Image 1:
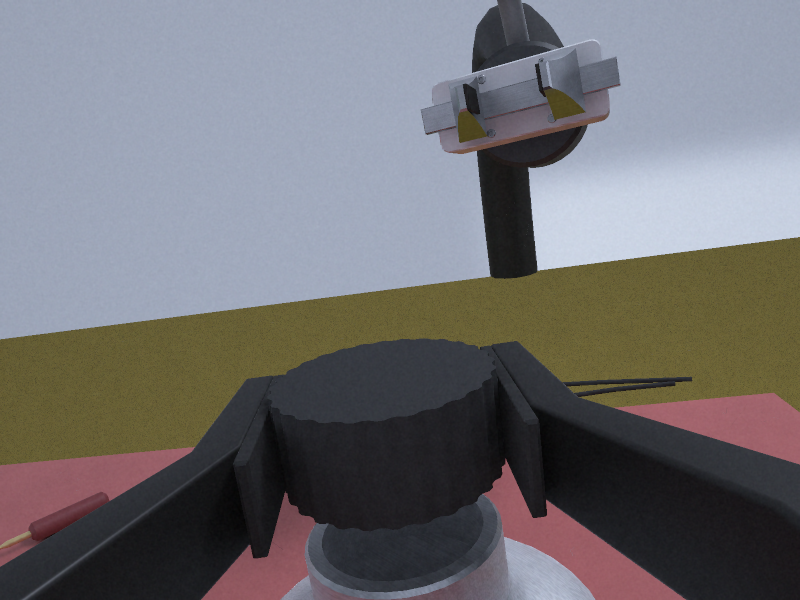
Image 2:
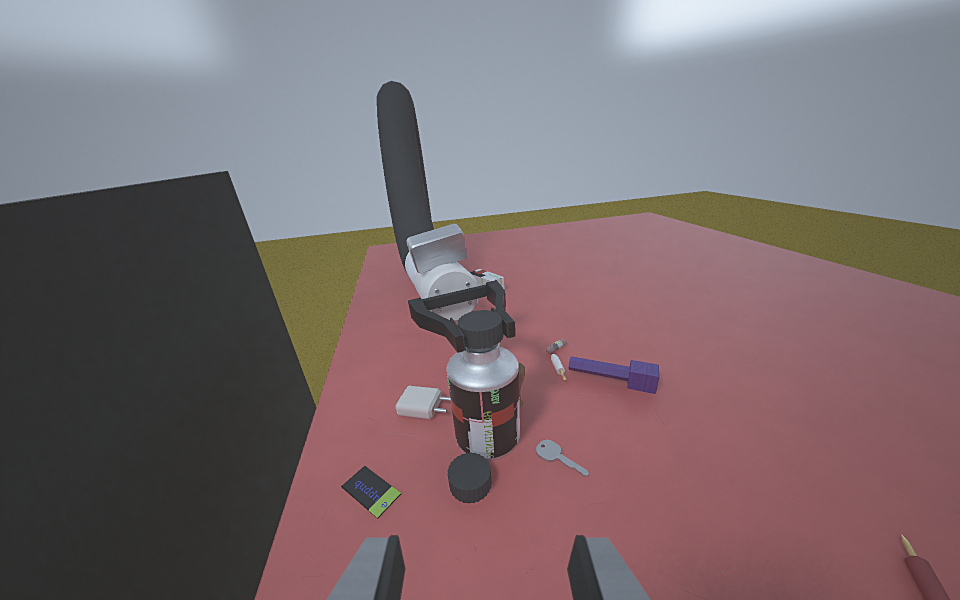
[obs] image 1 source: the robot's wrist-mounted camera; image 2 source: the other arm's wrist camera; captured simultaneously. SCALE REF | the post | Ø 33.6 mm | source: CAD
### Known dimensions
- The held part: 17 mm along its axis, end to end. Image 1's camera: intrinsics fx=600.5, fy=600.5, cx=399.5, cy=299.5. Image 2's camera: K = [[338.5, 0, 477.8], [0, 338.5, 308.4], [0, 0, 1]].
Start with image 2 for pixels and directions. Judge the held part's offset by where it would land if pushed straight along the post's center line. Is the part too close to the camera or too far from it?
Too close
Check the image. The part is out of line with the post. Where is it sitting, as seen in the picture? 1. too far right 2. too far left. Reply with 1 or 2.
1
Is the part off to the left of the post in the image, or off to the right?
It's off to the right.
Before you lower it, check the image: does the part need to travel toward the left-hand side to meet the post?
Yes
